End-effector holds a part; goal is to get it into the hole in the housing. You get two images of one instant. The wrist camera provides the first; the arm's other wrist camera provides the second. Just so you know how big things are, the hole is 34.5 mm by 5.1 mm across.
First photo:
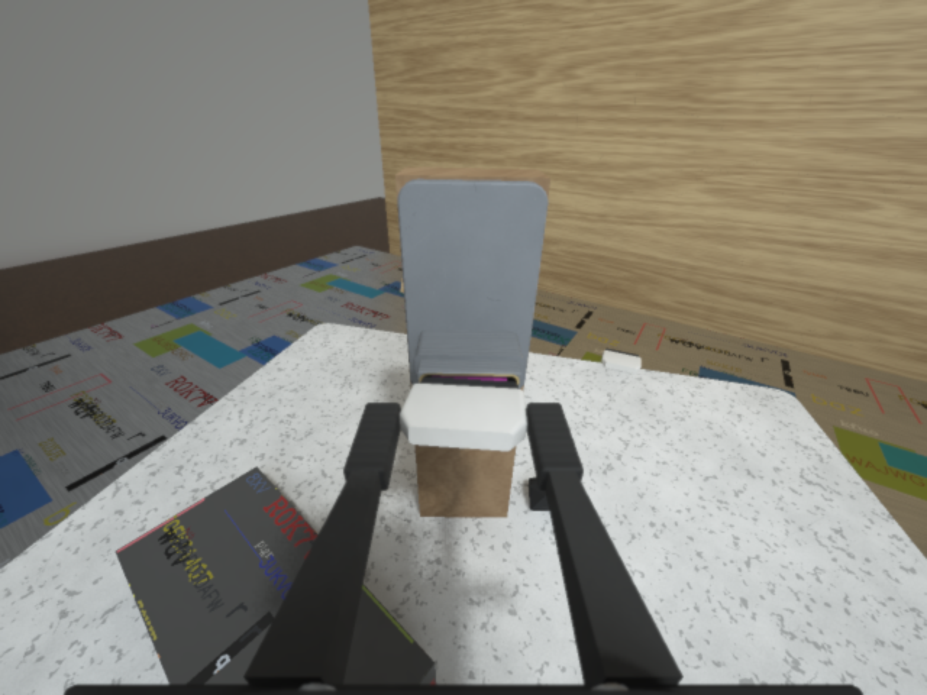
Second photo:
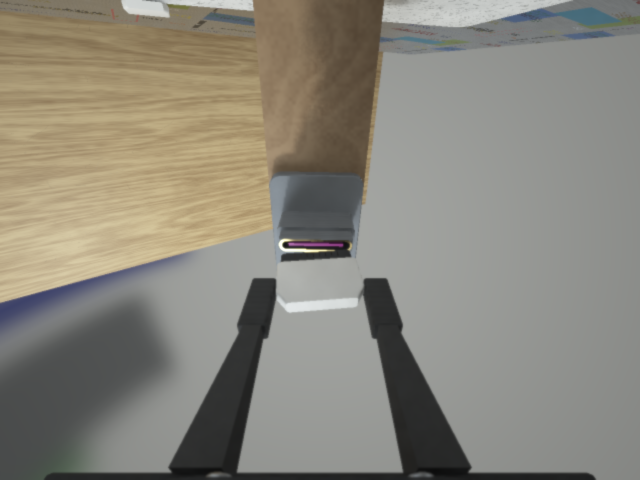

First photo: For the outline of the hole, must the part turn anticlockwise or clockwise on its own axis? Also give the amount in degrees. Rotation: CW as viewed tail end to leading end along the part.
Clockwise, 1 degree
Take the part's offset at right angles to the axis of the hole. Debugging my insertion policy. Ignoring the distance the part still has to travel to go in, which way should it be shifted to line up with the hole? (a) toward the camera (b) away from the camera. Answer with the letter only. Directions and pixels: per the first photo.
b
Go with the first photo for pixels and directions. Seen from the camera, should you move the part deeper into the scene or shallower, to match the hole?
Deeper
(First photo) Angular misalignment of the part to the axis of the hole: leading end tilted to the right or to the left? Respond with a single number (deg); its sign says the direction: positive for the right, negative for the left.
6
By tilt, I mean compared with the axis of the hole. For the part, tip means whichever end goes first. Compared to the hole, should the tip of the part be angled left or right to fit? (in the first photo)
Left.
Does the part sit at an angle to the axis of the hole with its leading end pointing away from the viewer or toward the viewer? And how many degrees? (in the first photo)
Away, 8 degrees
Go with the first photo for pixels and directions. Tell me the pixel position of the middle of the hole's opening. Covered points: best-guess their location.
(469, 381)
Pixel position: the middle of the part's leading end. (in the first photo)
(469, 384)
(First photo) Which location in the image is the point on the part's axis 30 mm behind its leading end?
(459, 438)
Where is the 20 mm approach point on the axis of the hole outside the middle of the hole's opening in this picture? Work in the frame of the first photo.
(470, 419)
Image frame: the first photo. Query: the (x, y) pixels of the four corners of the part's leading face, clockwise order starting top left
(422, 376), (517, 381), (516, 393), (422, 387)
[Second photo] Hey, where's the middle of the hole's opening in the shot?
(315, 245)
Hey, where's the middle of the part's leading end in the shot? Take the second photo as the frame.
(315, 254)
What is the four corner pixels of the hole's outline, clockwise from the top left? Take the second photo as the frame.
(281, 240), (349, 241), (348, 250), (282, 249)
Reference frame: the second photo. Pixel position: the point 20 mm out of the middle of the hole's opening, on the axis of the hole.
(315, 270)
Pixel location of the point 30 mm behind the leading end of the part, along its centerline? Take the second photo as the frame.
(322, 304)
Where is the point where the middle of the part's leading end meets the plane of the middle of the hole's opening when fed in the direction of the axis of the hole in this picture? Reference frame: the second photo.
(316, 249)
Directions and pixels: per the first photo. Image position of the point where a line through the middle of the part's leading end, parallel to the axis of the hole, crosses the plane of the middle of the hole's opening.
(469, 376)
